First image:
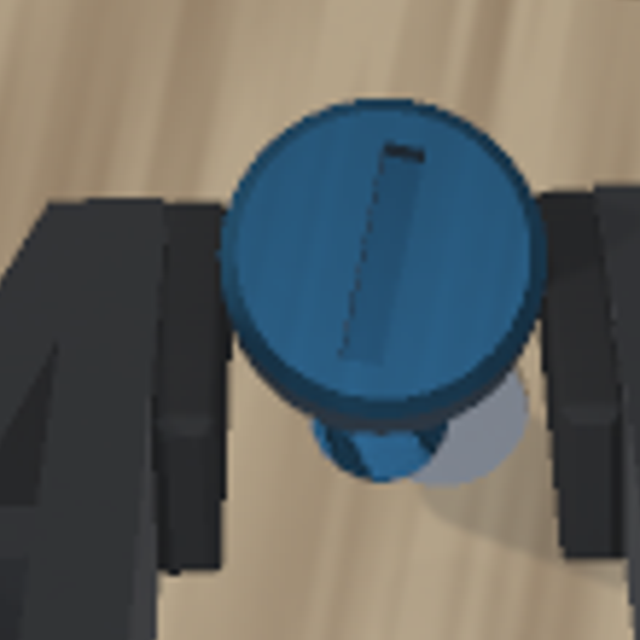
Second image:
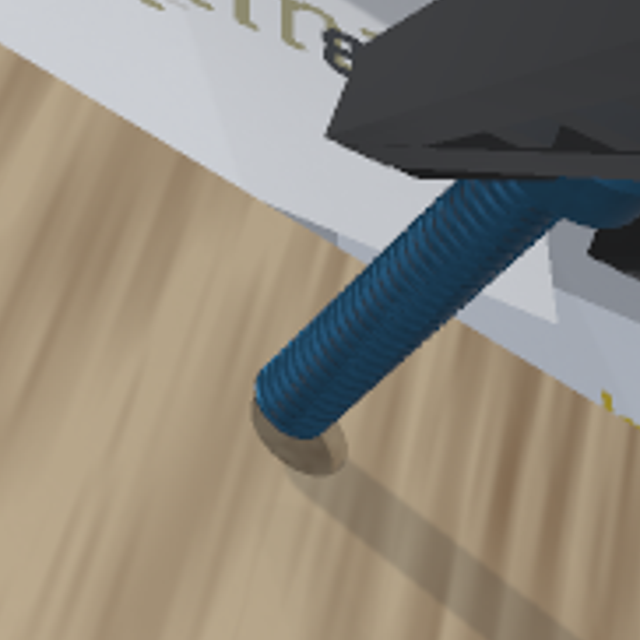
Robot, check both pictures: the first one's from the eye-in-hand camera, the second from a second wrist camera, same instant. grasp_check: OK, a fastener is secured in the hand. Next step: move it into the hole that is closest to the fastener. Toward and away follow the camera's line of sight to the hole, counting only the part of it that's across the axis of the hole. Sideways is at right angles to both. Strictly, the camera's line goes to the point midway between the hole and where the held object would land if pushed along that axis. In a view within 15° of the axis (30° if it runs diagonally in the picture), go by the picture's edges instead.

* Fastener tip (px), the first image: [380, 415]
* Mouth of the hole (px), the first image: [442, 402]
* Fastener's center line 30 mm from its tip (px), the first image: [382, 280]
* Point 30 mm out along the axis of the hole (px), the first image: [445, 160]
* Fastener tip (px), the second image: [291, 402]
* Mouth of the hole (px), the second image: [299, 430]
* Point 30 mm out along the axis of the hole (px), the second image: [557, 140]
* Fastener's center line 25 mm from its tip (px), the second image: [509, 198]
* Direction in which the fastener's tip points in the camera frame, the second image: [-0.41, 0.54, 0.73]
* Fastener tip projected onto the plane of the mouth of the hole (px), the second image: [264, 432]
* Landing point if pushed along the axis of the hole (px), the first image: [380, 439]
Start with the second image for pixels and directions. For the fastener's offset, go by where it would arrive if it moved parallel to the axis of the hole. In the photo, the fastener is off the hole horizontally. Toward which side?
The left side
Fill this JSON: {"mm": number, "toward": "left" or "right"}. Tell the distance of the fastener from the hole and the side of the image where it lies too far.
{"mm": 2, "toward": "left"}
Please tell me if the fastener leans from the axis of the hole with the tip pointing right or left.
Left
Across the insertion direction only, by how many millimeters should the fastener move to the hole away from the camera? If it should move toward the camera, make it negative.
+3 mm
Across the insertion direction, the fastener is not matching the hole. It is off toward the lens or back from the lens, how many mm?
Toward the lens, 3 mm.
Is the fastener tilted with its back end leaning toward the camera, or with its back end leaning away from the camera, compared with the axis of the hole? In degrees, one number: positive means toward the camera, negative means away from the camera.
7
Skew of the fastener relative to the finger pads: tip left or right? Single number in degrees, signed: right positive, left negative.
-1
